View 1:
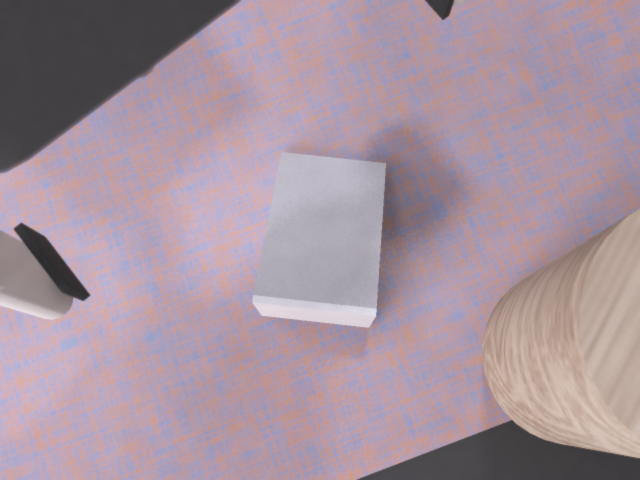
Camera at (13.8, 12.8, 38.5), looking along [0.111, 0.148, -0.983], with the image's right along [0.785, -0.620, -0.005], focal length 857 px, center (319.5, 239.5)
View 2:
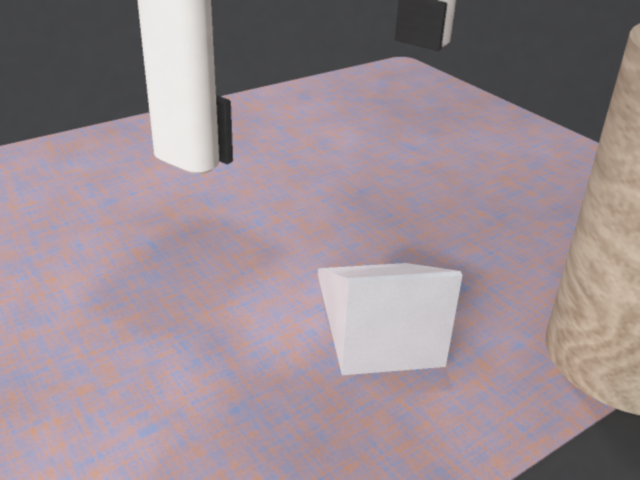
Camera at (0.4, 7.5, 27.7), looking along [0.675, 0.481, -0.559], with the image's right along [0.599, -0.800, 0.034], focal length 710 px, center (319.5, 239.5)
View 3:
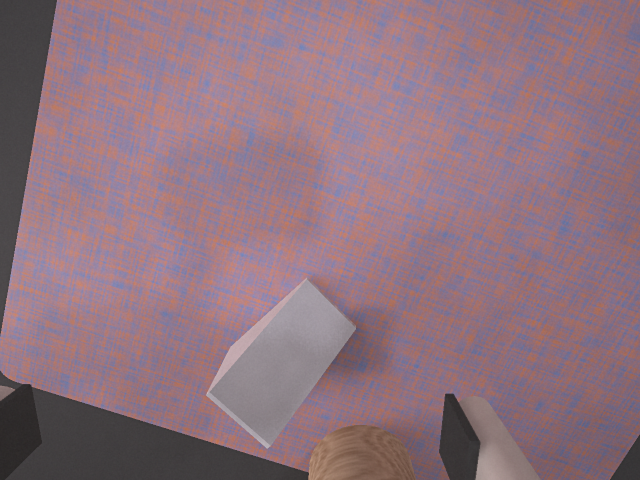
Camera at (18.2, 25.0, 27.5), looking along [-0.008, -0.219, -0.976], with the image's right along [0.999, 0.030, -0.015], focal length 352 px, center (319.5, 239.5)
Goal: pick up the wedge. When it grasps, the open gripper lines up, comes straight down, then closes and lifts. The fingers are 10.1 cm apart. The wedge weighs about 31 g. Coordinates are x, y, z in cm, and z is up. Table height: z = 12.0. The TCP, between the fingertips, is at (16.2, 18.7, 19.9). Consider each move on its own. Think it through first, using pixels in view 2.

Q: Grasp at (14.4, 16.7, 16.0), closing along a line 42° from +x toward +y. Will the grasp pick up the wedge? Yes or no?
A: Open fingertips: (324, 171) and (369, 384)
Their height above the table: 4.0 cm
Way in: clear.
Between the pads: nothing. They close 0.4 cm short of it.
Answer: No

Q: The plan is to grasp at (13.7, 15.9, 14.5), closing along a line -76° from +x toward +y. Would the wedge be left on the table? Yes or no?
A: Open fingertips: (195, 273) and (524, 372)
Their height above the table: 2.5 cm
Way in: clear.
The fingers overlap it by 1.2 cm from their tips.
They meet a corner or a slope.
That's too steep for friction to hold.
Answer: Yes
